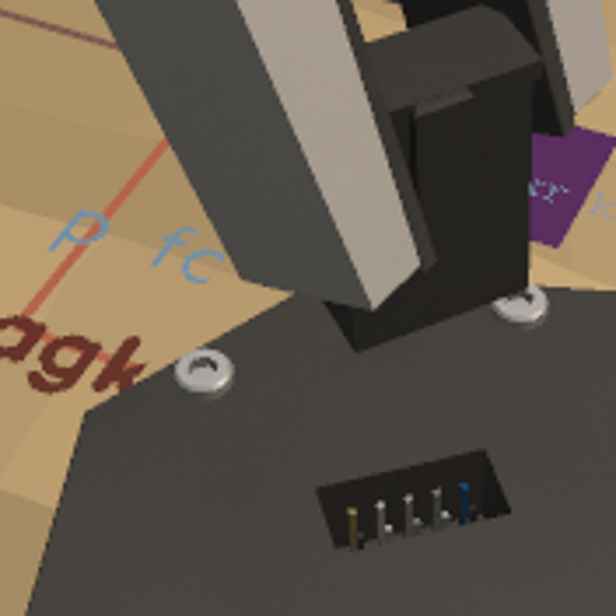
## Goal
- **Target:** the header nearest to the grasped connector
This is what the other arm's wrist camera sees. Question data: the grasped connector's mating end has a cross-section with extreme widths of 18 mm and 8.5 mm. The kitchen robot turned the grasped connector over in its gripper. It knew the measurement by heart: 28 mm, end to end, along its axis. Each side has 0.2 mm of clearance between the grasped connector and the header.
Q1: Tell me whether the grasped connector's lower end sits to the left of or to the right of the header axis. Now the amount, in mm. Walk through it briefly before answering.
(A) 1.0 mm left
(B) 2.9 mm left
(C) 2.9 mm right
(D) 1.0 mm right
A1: Tip at (423, 293), header at (412, 500)
Gap along the axis ≈ 23.7 mm
Pushed straight in, it lands at (422, 453)
Its miss has a component of 9.9 px right
Scale that way ≈ 9.75 px/mm
Offset = 9.9 / 9.75 = 1.0 mm
Answer: D

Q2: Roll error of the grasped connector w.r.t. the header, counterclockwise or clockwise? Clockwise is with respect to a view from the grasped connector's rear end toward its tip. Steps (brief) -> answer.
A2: Across its tip, its midline runs from (336, 325) to (507, 262)
Matched to the header, that would run from (331, 315) to (513, 272)
So it's rolled about 9° counterclockwise
Answer: Counterclockwise

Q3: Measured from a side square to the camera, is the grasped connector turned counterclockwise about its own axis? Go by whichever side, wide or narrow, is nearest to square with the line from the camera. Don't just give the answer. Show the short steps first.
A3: Across its tip, its midline runs from (336, 325) to (507, 262)
Square to the camera, that would run from (328, 297) to (518, 290)
So it's rolled about 24° counterclockwise
Answer: Yes

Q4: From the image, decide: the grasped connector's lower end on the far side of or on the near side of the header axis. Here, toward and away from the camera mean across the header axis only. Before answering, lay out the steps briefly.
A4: Tip at (423, 293), header at (412, 500)
Gap along the axis ≈ 23.7 mm
Pushed straight in, it lands at (422, 453)
Its miss has a component of 47.4 px to the far side
Scale that way ≈ 7.63 px/mm
Offset = 47.4 / 7.63 = 6.2 mm
Answer: Far side

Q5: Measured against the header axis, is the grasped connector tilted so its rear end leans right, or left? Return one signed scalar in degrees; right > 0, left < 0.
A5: -2

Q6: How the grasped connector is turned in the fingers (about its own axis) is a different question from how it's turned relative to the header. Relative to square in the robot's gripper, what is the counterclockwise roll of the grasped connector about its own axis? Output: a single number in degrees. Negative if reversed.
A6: -28

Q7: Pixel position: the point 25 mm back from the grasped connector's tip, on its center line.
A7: (415, 89)

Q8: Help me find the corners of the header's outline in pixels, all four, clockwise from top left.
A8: (314, 488), (485, 448), (512, 513), (336, 555)

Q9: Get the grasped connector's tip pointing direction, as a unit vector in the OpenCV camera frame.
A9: [0.03, 0.68, 0.73]

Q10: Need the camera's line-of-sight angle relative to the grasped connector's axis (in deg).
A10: 44°

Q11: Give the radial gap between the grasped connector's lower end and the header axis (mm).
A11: 6.3 mm
